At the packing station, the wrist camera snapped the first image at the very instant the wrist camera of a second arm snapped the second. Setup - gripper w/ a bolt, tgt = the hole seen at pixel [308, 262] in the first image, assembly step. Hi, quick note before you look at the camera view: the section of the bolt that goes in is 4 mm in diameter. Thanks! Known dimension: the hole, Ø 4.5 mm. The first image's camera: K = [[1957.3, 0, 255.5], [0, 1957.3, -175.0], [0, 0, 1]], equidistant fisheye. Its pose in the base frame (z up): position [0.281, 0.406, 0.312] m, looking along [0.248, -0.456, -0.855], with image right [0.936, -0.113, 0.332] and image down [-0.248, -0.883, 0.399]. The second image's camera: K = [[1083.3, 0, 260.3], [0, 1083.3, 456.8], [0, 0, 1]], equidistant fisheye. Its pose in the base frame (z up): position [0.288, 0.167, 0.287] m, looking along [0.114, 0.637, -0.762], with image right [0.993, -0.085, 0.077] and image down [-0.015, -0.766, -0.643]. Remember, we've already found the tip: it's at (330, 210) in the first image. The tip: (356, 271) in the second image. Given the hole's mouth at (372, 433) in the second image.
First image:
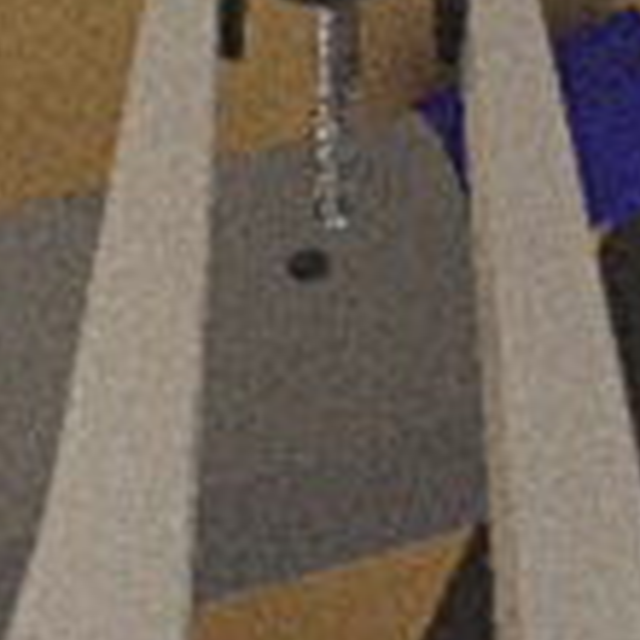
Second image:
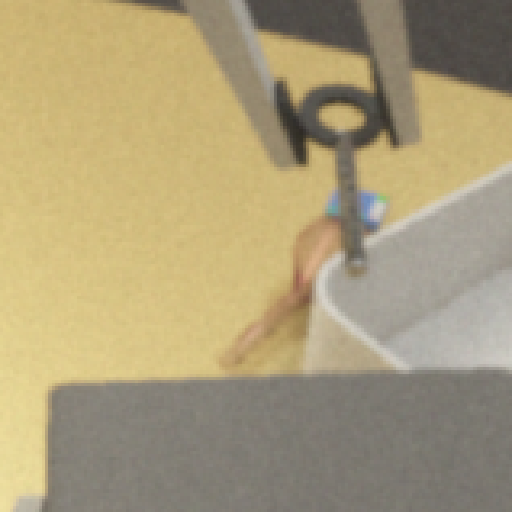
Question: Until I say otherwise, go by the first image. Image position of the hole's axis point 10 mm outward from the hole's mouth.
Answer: (309, 207)

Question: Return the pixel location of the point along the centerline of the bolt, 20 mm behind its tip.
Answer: (336, 55)

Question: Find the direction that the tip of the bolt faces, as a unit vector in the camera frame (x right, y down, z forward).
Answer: [0.00, 0.79, 0.62]

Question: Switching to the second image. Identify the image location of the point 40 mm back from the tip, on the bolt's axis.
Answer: (339, 97)

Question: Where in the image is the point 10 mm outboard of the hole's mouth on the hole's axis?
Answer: (366, 376)

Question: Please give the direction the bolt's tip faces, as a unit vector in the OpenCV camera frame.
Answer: [0.02, 0.89, -0.46]

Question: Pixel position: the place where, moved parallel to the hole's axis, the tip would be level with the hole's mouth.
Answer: (371, 407)

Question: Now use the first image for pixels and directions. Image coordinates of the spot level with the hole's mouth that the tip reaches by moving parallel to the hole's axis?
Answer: (324, 343)

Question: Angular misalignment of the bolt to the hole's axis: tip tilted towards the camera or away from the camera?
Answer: towards

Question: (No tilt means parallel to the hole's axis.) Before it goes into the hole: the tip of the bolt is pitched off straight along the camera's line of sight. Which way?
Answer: Toward the lens

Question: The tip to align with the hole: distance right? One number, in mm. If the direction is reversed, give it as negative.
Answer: -1.9

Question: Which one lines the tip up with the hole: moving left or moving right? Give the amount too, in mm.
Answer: left, 1.9 mm

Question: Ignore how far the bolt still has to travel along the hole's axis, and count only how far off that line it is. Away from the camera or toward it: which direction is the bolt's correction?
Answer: Away from the camera.

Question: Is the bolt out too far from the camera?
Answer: No

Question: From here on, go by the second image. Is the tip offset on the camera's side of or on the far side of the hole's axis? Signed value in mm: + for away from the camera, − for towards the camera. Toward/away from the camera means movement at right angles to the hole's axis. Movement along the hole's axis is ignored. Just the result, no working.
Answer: -10.0

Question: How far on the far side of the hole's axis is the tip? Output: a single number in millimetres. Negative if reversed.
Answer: -10.0
